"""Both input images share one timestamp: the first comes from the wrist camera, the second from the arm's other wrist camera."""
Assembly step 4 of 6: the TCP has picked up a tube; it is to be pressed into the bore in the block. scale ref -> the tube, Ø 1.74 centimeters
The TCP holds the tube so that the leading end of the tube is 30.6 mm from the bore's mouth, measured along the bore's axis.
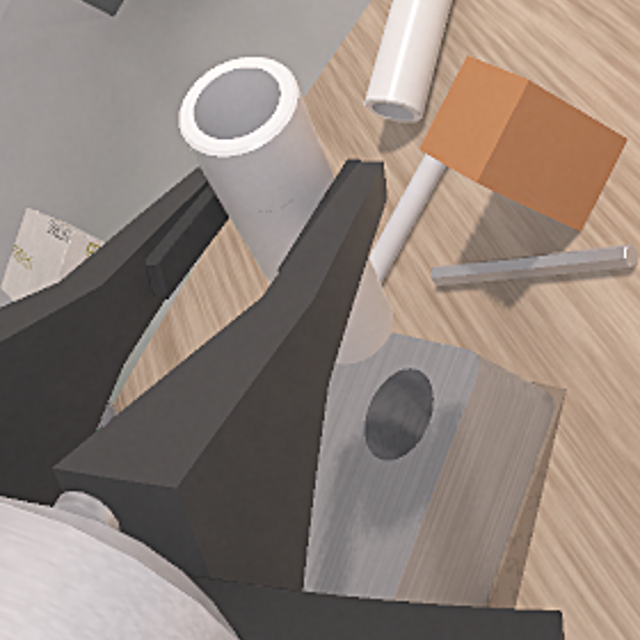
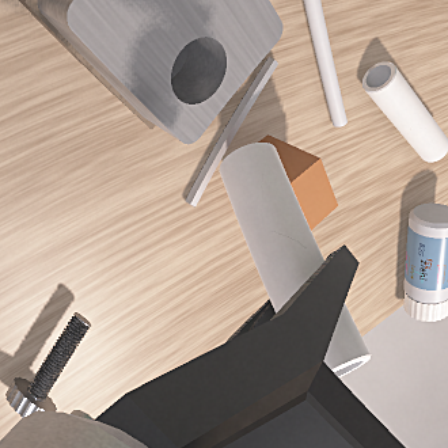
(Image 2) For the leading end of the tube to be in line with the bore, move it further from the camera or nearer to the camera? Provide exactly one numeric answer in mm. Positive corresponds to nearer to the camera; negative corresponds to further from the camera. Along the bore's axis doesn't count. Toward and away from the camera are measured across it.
6.7
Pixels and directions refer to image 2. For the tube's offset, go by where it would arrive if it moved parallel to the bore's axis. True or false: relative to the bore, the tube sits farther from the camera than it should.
True
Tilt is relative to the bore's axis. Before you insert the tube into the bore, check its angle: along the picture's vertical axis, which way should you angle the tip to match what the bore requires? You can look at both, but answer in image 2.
Down
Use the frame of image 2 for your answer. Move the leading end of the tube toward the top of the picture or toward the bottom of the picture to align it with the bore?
up
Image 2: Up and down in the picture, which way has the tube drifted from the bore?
Down
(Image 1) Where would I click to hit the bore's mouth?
(398,414)
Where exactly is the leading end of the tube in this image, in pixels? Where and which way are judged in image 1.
(348,322)
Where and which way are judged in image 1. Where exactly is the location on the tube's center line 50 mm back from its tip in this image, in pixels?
(266,164)
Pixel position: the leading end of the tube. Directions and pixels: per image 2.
(247,161)
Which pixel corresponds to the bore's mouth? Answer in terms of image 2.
(199,71)
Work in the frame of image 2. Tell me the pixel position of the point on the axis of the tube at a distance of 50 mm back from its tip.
(317,322)
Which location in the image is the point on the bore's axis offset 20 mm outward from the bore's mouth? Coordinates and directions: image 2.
(238,89)
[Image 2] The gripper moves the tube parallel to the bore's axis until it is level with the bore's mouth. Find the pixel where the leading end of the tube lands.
(188,125)
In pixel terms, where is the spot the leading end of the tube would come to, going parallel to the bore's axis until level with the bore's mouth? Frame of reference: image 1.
(457,380)
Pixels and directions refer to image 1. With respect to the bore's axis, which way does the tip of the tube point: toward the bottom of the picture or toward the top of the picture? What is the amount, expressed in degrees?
down, 15°
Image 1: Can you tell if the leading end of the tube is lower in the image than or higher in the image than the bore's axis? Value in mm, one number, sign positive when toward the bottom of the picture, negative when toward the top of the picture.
-12.1
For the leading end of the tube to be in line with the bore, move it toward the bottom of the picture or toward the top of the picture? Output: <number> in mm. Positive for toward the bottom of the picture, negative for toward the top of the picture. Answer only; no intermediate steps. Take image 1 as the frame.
12.1
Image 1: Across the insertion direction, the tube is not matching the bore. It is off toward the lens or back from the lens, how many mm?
Toward the lens, 12.8 mm.
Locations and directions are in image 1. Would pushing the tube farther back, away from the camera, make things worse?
No
